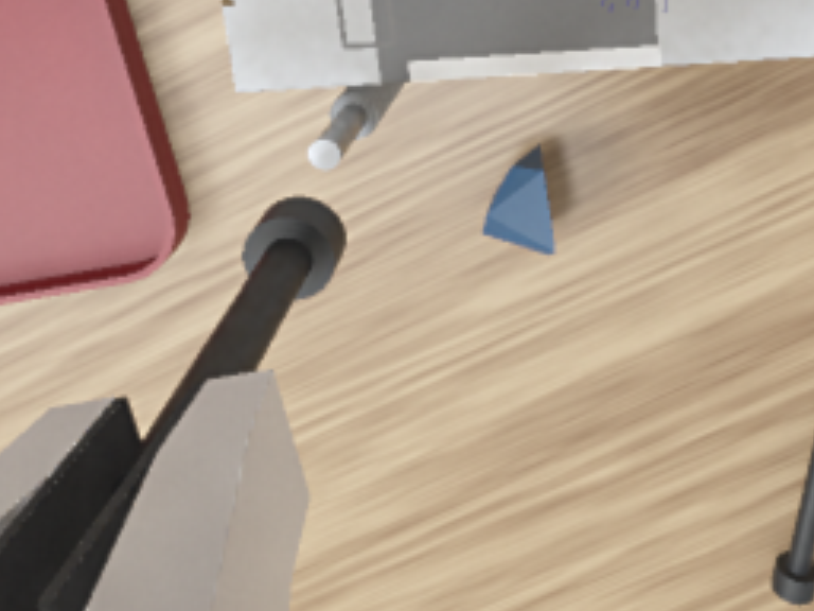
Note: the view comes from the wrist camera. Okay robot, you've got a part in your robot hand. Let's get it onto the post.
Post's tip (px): (324, 154)
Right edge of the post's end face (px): (340, 154)
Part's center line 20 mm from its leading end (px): (271, 288)
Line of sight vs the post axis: 23 degrees
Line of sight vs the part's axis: 30 degrees
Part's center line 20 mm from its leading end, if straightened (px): (271, 283)
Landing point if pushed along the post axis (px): (334, 189)

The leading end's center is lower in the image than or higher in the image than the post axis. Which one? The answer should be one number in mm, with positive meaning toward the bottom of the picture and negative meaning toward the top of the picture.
7.5

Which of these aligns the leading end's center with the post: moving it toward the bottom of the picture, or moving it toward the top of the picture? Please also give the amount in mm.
Up, 7.5 mm

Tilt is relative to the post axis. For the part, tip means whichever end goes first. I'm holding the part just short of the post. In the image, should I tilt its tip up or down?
Down

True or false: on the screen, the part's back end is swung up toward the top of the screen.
False
